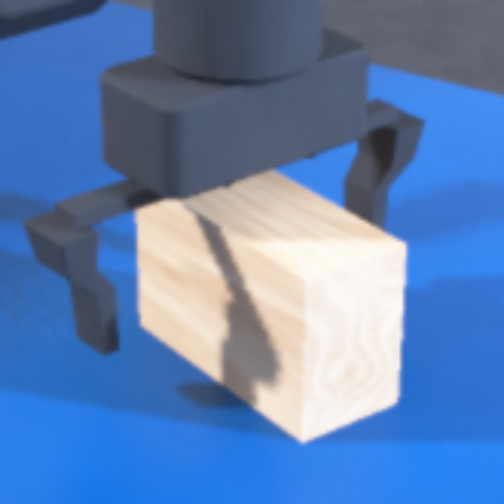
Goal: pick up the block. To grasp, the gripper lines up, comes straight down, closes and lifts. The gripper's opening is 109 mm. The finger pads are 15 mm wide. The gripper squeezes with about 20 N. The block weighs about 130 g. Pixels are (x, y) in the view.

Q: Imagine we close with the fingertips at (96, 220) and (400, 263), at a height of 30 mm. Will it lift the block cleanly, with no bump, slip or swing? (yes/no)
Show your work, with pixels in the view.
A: Way in: clear.
The fingers overlap it by 28 mm from their tips.
They meet a corner or a slope.
That's too steep for friction to hold.
Answer: no
